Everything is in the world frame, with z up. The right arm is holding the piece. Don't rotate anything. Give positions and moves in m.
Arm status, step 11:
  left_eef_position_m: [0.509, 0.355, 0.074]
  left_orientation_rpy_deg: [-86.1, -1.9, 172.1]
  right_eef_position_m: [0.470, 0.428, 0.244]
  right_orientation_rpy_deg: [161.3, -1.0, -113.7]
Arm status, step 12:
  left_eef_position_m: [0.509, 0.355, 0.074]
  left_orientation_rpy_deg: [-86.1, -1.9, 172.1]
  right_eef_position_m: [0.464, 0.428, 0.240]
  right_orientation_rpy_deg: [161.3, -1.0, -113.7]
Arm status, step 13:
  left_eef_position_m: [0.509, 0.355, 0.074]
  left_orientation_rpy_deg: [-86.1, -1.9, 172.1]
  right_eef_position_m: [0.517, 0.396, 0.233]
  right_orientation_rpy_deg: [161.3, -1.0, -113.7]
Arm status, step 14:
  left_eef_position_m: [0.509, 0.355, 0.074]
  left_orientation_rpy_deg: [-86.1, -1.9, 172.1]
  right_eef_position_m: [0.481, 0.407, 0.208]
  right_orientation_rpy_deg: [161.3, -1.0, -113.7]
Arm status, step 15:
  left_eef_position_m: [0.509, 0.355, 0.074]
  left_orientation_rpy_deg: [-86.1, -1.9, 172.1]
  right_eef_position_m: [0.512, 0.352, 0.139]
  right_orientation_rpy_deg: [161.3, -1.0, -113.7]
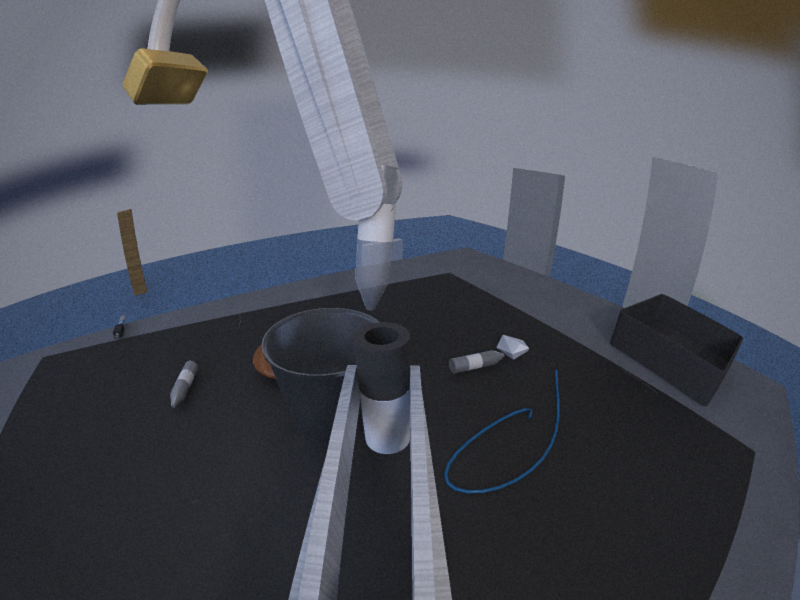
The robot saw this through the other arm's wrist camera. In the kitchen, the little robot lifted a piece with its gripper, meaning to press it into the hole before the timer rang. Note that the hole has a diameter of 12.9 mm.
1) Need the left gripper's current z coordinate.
0.074 m
